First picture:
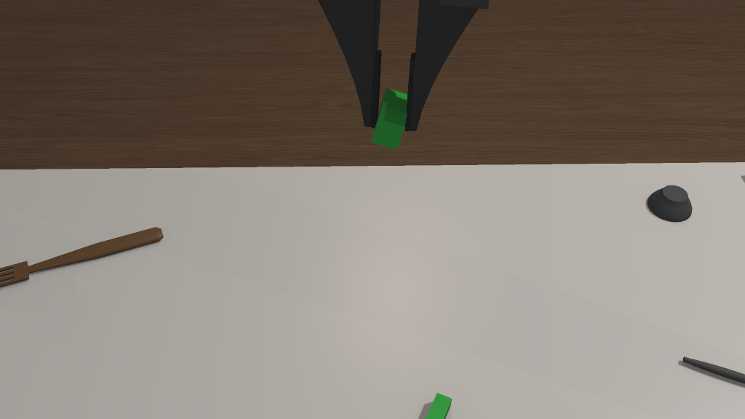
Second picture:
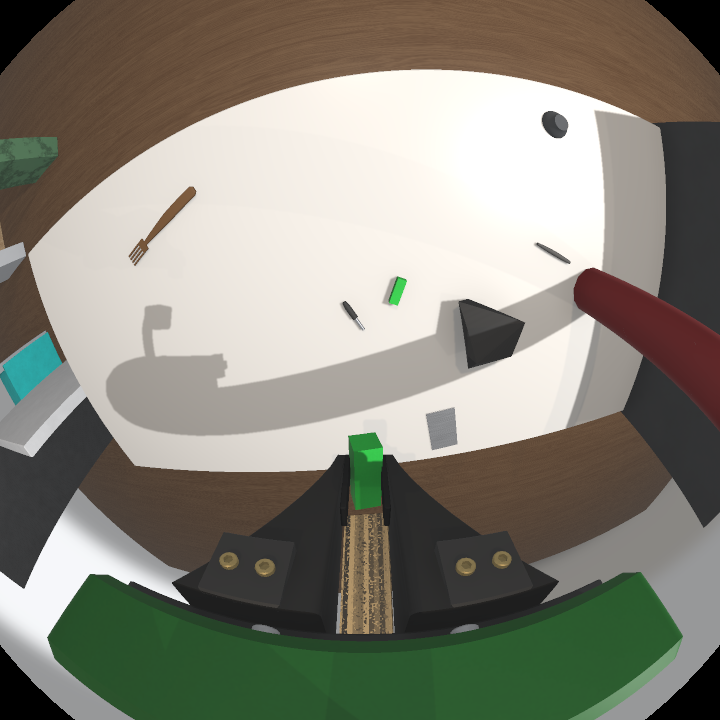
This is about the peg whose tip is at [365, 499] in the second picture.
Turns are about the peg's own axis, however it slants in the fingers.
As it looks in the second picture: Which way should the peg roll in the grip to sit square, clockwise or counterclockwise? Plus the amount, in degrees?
clockwise, 13.3 degrees
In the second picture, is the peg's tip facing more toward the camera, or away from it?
away
